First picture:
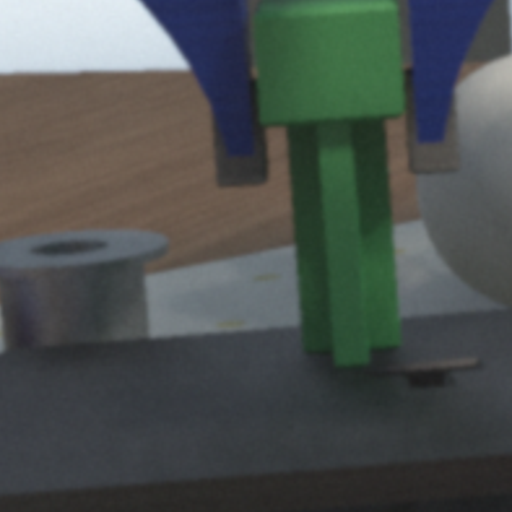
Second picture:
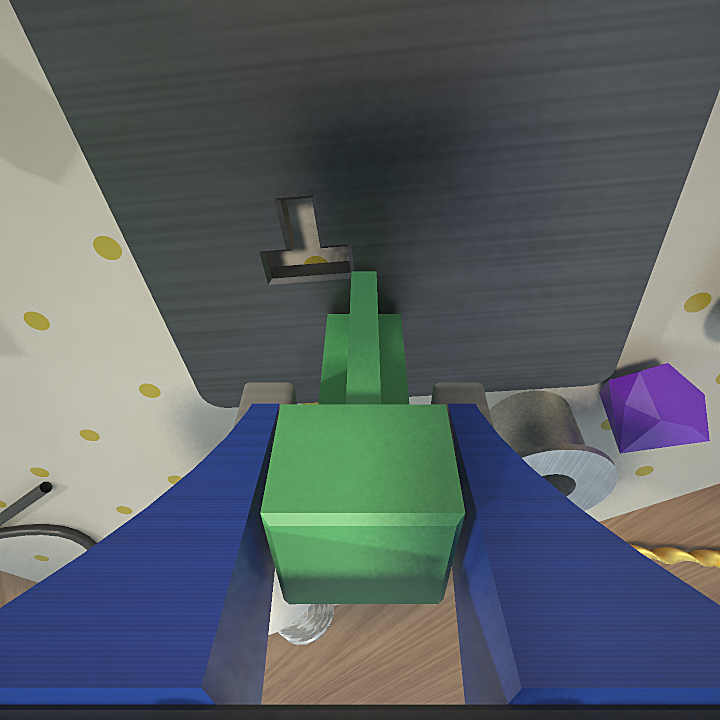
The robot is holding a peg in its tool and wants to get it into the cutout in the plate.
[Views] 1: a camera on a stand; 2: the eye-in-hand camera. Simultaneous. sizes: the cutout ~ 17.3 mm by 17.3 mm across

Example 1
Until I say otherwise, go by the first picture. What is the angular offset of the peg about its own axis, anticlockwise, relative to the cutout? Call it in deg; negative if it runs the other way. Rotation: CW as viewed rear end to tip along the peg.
-5
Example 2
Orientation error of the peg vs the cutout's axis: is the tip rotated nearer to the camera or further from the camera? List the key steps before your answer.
If it were straight, the peg would be seen about 78° from end-on
It's seen about 76° from end-on
Its rear end leans 78 - 76 = 2° nearer to the camera, so its tip points further from the camera
Answer: Further
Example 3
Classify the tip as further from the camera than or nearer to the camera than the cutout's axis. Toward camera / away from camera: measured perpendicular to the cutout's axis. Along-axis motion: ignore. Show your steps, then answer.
The first picture: tip at (352, 357), cutout at (426, 374)
The second picture: tip at (364, 301), cutout at (303, 242)
Let g be the gap along the axis, d the offset away from the first picture's camera, and s the offset to the right in the first picture
s ≈ -12.0 mm
In the first picture it looks 3.6 mm out along the axis: 0.98 g + 0.22 d = 3.6
In the second picture it looks 9.7 mm out along the axis: 0.5 g + 0.84 d + 0.24 s = 9.7
Solving: g = 0.4 mm, d = 14.8 mm
Answer: Further
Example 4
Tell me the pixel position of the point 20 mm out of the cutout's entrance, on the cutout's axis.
(418, 253)
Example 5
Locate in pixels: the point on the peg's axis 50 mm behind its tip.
(330, 62)
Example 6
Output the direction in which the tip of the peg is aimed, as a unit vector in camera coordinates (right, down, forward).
[0.09, 0.97, 0.21]
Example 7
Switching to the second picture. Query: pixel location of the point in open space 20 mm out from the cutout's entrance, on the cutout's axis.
(292, 299)
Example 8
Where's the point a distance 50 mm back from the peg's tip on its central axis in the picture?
(363, 497)
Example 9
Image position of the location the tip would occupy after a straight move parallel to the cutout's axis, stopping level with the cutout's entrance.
(364, 300)
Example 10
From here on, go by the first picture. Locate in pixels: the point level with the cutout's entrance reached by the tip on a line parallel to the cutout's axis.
(352, 360)
